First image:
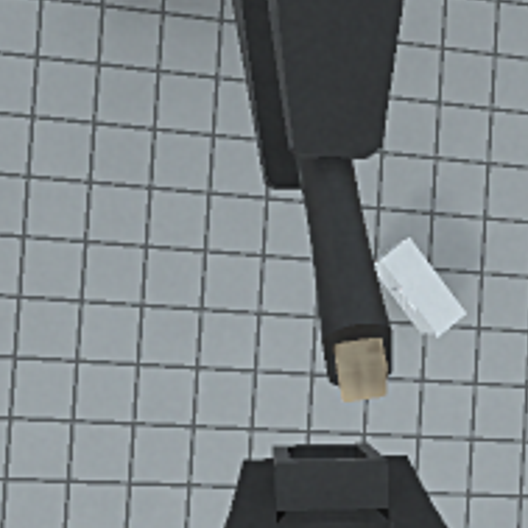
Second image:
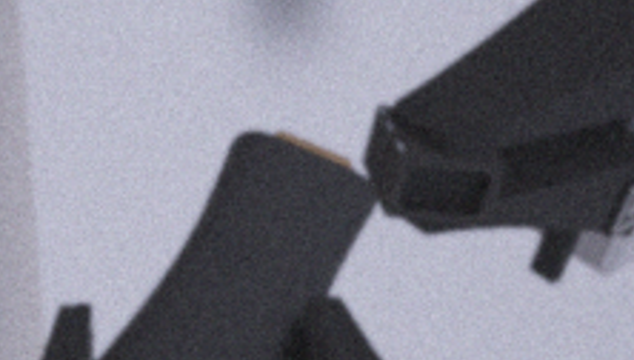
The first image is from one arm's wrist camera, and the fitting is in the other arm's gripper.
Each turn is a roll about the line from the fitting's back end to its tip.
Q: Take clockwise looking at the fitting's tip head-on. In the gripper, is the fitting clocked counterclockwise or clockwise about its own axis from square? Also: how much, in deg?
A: 12.9° counterclockwise
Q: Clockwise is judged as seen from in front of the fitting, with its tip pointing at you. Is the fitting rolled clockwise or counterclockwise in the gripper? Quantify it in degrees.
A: 12.9° counterclockwise
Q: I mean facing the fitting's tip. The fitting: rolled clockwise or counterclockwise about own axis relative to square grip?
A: Counterclockwise
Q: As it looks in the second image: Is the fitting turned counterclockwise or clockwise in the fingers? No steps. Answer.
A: Clockwise
